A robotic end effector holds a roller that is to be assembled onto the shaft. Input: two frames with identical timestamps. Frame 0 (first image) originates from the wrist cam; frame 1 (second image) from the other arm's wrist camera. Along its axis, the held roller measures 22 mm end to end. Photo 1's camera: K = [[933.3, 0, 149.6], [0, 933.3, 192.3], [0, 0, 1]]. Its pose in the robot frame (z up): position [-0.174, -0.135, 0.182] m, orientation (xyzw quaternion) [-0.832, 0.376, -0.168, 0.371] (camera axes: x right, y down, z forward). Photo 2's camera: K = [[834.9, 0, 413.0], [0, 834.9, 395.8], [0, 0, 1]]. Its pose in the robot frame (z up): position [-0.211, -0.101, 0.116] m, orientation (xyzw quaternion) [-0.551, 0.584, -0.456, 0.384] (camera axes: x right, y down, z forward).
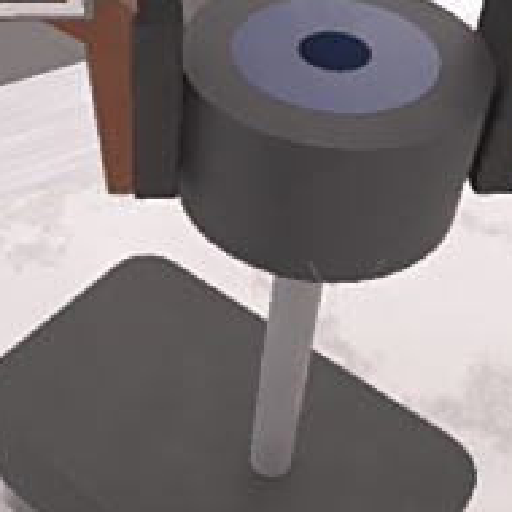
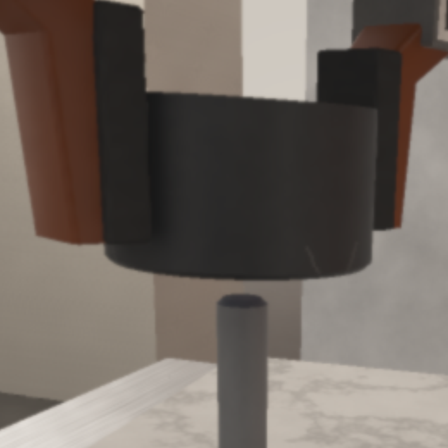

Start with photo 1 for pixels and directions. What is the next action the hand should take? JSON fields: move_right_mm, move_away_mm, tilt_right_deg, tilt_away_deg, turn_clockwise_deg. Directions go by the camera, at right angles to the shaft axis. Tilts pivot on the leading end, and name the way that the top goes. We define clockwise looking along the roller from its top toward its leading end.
{"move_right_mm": 0.0, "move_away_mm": 0.0, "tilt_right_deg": 0, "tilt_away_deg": 0, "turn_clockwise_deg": 0}
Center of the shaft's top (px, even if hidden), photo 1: (308, 214)
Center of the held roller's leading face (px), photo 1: (313, 185)
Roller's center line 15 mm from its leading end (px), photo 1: (327, 95)
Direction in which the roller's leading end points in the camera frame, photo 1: [0.00, 0.74, 0.67]
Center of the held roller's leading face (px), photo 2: (242, 260)
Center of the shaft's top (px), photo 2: (242, 297)
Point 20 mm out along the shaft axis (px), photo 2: (241, 154)
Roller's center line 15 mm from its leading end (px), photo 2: (241, 151)
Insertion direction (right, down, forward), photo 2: [-0.06, 0.96, 0.29]
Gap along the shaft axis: 5 mm
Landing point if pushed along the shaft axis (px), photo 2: (242, 297)
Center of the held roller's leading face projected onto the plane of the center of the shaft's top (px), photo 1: (308, 214)
